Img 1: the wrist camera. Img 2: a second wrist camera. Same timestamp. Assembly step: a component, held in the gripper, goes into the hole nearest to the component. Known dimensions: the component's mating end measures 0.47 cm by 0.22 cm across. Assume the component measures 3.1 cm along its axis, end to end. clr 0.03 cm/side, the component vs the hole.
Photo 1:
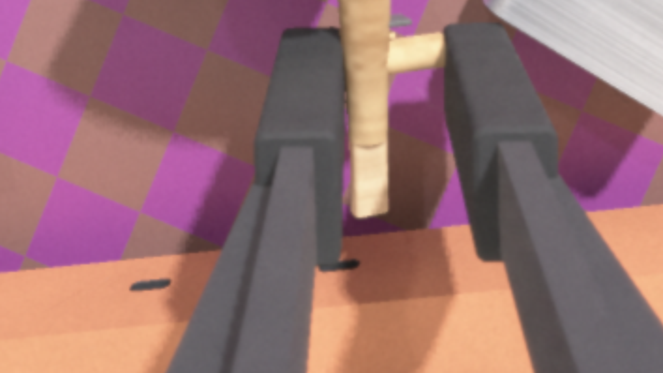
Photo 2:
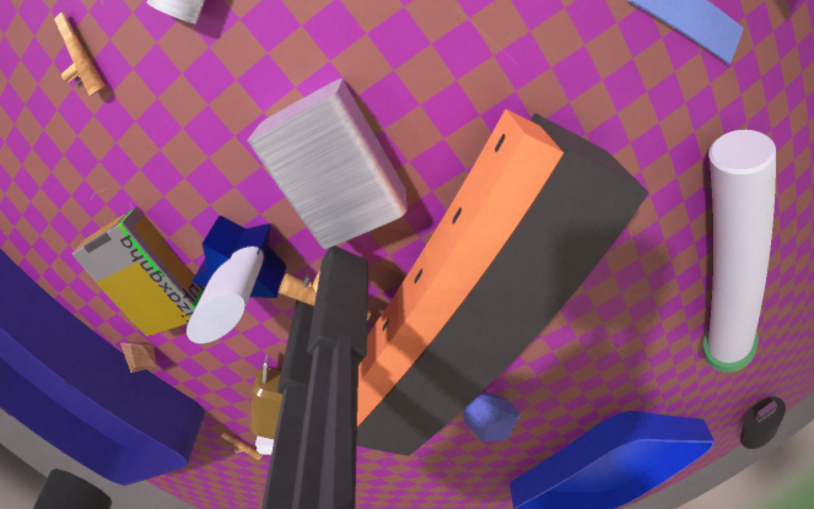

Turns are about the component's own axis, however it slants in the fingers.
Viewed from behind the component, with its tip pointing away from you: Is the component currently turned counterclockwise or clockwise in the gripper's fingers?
Counterclockwise
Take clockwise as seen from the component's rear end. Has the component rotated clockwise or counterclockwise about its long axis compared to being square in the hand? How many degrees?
21 degrees counterclockwise
